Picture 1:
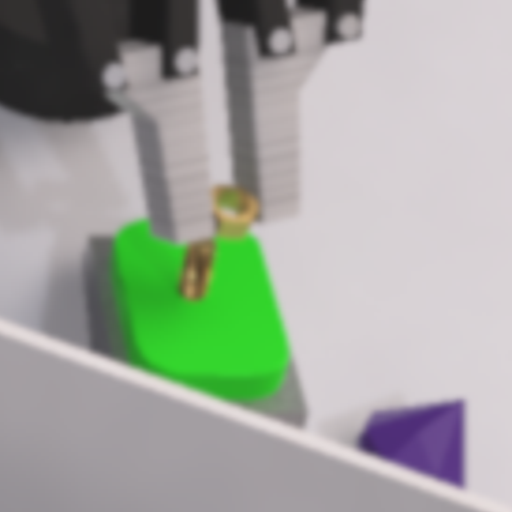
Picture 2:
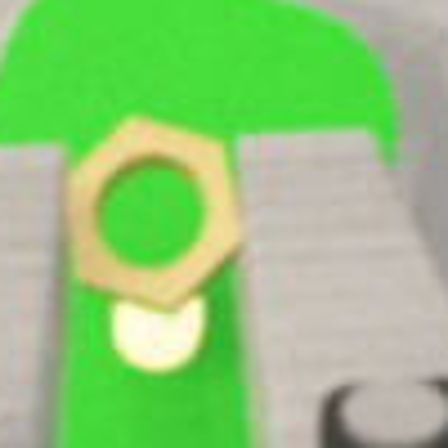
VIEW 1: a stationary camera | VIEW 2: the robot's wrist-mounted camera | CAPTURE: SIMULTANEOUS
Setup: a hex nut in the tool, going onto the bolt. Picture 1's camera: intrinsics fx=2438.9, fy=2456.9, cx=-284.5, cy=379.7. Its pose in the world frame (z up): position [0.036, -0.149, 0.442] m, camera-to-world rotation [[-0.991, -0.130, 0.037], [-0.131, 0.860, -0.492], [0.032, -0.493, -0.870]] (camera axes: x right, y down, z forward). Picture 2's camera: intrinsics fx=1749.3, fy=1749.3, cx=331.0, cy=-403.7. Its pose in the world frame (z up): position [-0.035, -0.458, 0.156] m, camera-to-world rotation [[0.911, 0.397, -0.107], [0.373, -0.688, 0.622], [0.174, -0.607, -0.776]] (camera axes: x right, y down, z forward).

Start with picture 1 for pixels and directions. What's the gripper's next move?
Swing the hex nut's tail end 6.9° to the left and 5.6° further from the camera, pivoting on its leading end. Move the hex nut 3.5 mm to the left and 4.5 mm further from the camera. Then guide it straight on.

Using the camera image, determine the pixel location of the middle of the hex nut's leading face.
[225, 221]

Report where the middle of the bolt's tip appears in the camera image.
[202, 242]

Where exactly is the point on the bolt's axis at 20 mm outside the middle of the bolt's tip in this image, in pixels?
[219, 162]

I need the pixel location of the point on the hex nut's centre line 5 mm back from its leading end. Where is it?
[232, 203]

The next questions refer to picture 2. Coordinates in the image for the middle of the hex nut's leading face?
[154, 226]

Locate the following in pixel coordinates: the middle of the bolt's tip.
[157, 322]

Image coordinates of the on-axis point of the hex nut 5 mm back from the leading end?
[151, 211]

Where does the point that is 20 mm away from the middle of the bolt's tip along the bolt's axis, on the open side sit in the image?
[158, 332]

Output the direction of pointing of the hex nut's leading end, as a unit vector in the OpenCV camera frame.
[-0.05, 0.49, 0.87]

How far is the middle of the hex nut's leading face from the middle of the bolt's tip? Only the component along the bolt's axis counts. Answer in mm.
9.7 mm

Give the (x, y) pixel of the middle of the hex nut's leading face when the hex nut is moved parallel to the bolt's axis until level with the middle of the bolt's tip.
[154, 229]

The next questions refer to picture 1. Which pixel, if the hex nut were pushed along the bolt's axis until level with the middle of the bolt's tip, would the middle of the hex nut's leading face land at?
[217, 259]
